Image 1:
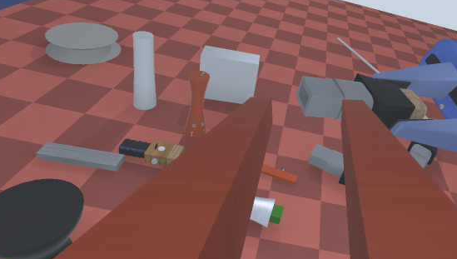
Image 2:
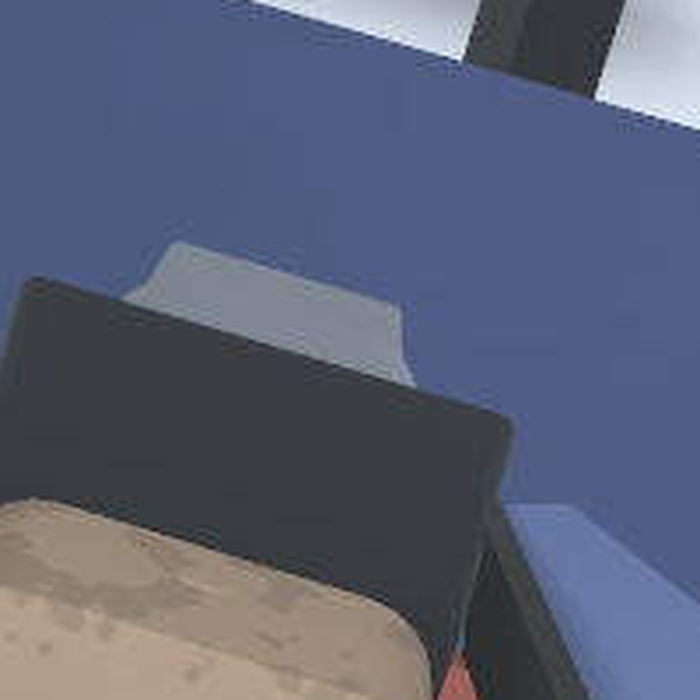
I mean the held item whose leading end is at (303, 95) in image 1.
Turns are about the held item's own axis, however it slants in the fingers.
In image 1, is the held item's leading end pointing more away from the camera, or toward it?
toward
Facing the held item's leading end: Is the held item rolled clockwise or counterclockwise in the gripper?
counterclockwise
